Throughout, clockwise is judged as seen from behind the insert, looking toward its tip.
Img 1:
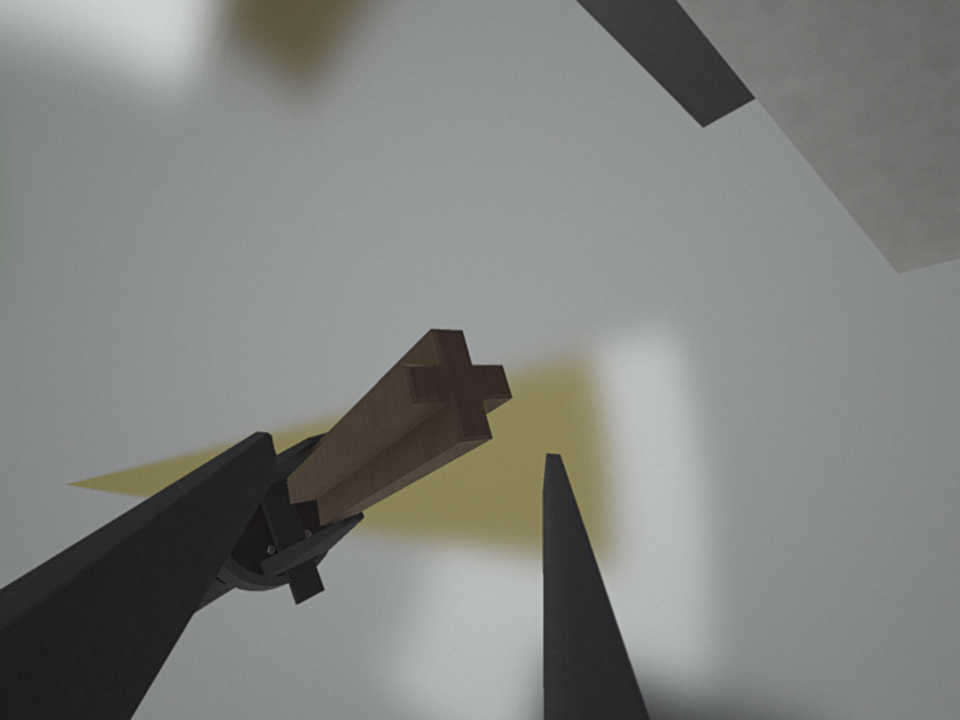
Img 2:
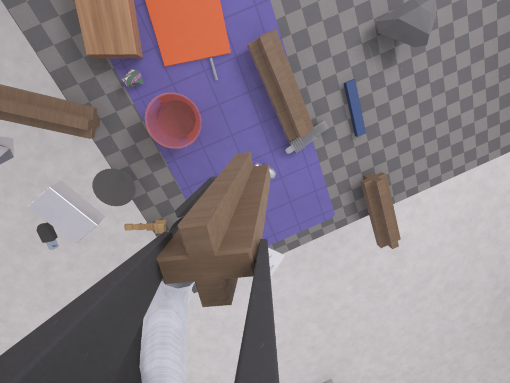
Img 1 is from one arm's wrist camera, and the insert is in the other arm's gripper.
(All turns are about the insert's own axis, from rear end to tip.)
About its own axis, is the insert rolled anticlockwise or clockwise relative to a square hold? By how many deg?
Anticlockwise, 12 degrees
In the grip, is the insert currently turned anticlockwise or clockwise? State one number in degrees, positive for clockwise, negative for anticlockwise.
-12
